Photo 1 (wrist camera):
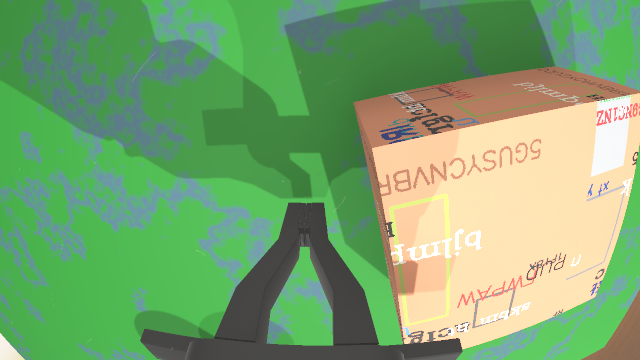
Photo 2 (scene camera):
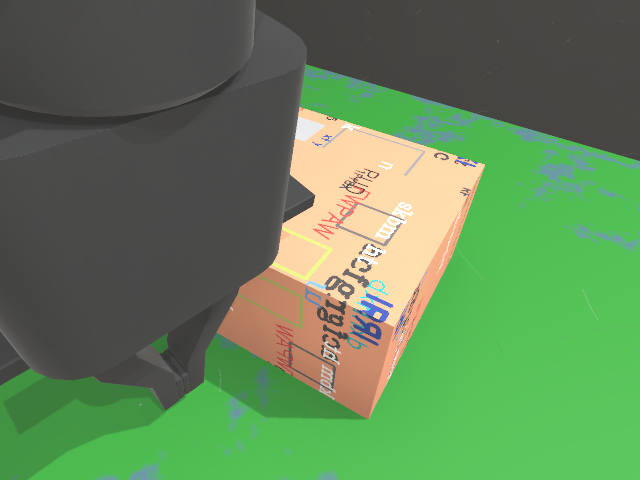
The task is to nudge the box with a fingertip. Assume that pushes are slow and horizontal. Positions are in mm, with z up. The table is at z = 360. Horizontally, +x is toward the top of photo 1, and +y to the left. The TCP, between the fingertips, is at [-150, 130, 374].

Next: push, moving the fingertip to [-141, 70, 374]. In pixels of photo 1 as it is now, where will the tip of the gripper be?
[426, 197]

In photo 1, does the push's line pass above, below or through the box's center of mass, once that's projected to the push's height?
Through it

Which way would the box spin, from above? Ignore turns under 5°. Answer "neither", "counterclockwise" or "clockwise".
neither

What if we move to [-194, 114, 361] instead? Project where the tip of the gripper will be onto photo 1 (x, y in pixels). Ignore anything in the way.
[335, 262]

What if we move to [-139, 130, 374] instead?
[306, 193]

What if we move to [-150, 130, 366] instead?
[307, 204]
